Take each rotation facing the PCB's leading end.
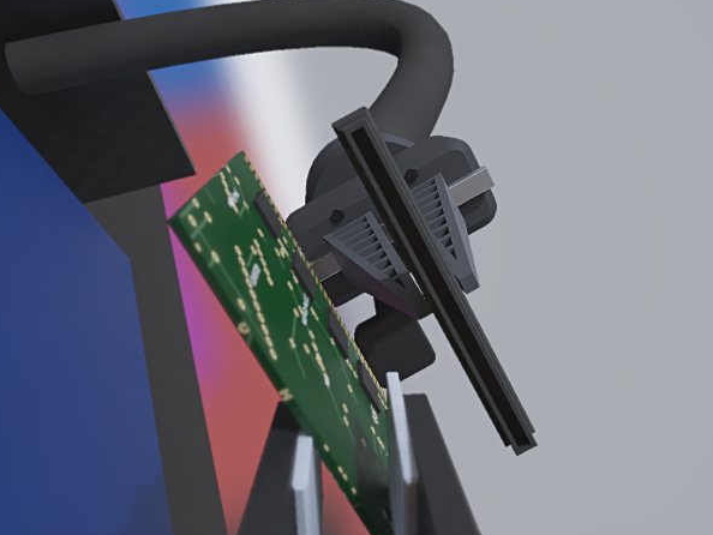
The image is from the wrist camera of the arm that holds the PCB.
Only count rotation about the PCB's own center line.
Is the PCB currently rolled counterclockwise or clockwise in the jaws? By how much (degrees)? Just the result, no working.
clockwise, 26°

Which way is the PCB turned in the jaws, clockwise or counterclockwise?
clockwise
